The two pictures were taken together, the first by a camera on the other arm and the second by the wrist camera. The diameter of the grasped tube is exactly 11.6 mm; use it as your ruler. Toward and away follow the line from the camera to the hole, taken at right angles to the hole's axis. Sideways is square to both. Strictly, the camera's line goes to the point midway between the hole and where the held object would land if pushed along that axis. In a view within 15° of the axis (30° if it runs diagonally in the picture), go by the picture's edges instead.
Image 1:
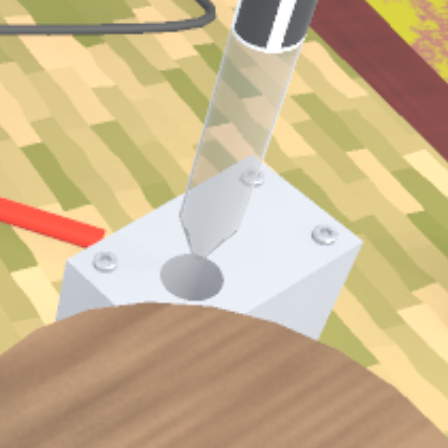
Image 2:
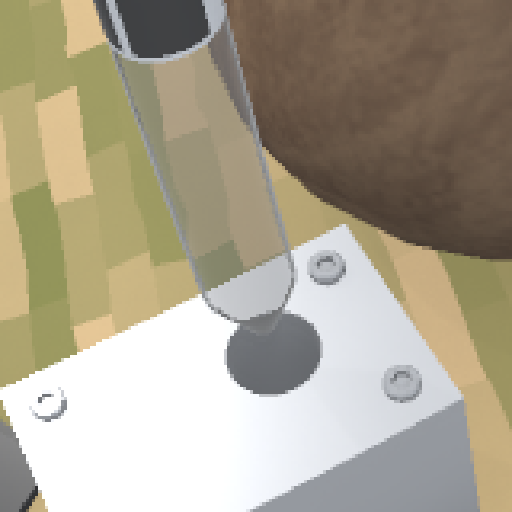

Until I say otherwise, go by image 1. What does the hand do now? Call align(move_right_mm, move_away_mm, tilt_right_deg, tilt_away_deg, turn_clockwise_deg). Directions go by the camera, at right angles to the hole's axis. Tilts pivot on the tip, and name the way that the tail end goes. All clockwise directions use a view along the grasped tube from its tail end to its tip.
align(0.0, -0.1, 0, 0, 0)
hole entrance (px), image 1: (191, 277)
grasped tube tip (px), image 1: (199, 254)
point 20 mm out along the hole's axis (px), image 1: (213, 206)
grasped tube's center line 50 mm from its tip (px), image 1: (262, 48)
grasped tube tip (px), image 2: (263, 325)
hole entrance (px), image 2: (273, 352)
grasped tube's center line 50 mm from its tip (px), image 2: (173, 46)
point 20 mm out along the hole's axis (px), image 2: (243, 265)
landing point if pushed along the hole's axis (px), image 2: (273, 352)
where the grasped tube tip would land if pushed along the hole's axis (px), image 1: (191, 277)
